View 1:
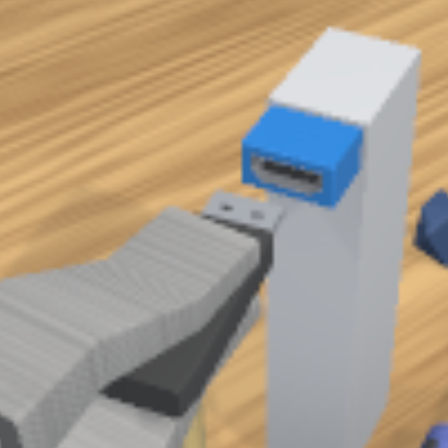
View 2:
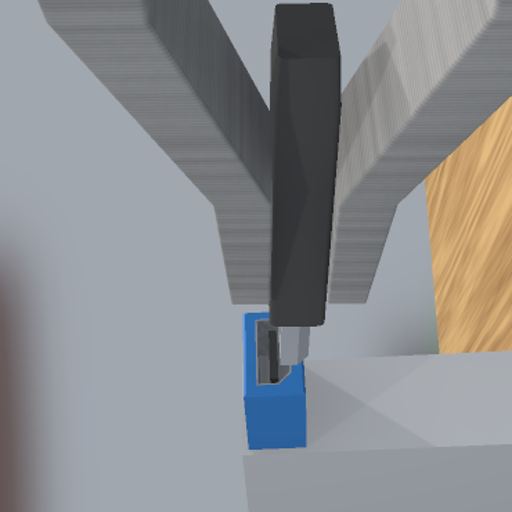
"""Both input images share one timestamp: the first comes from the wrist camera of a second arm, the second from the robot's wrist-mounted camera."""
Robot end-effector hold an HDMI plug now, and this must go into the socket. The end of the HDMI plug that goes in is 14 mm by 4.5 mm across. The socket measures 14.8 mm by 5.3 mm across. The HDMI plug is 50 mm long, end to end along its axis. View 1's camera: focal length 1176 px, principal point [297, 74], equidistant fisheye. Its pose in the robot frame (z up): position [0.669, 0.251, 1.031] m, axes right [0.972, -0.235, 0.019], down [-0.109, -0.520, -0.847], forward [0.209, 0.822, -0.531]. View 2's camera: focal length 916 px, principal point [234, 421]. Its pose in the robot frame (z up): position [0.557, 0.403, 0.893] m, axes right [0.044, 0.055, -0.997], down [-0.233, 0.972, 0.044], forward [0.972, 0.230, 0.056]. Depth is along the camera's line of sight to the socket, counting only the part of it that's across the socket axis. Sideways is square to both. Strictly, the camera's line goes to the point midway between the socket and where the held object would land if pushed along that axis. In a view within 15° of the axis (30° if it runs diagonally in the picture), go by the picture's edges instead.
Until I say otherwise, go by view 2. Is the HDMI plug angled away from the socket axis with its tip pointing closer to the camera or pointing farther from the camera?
closer
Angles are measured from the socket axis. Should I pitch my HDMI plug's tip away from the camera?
Yes.
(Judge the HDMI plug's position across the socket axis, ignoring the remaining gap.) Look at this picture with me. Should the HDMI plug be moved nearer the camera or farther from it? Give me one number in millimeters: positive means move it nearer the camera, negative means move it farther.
-4 mm
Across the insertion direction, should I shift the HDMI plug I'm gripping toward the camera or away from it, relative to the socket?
I should shift it away from the camera.
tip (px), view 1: [250, 206]
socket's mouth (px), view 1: [286, 176]
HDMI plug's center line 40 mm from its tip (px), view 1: [161, 352]
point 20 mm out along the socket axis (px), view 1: [240, 236]
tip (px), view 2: [292, 336]
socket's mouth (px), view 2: [273, 350]
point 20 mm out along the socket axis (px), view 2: [268, 261]
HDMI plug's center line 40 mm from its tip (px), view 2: [303, 104]
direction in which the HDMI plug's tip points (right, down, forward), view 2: [0.01, 0.68, 0.73]
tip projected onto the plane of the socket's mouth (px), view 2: [293, 367]
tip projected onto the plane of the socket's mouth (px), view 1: [267, 184]
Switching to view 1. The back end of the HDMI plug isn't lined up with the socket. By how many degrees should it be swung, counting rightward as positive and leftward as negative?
-5°
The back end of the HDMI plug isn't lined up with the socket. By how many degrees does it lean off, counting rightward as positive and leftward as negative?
+5°
